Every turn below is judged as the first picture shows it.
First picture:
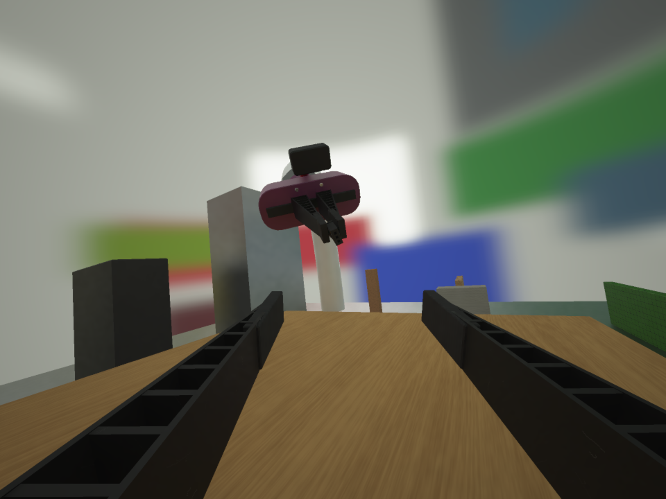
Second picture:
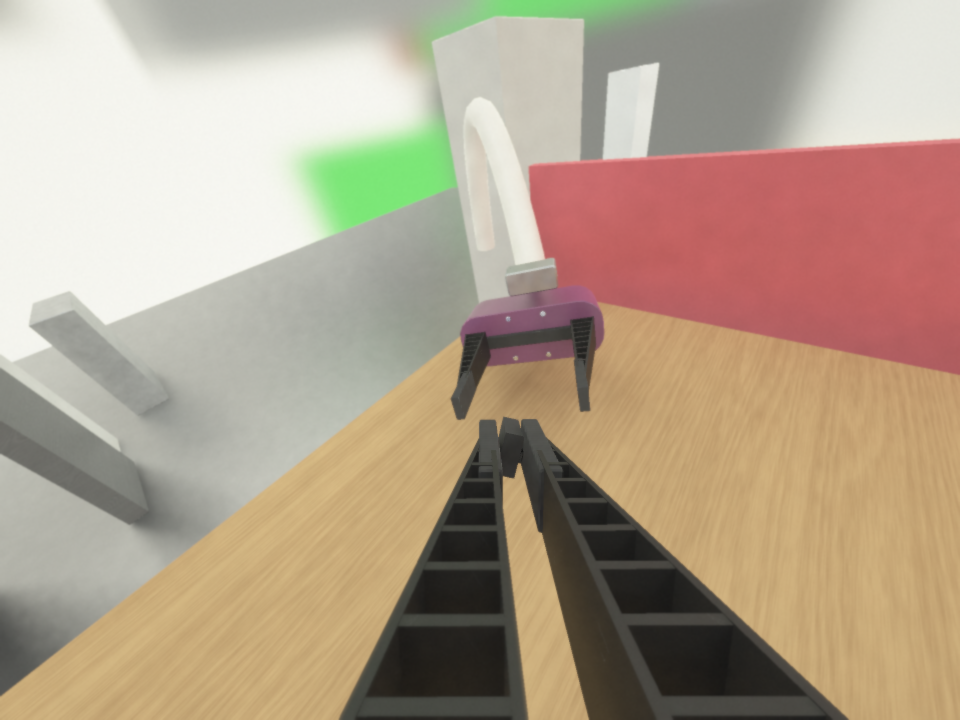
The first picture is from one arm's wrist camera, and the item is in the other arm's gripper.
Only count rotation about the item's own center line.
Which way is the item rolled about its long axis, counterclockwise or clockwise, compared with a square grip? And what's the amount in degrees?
counterclockwise, 13°
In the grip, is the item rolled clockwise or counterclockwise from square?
counterclockwise
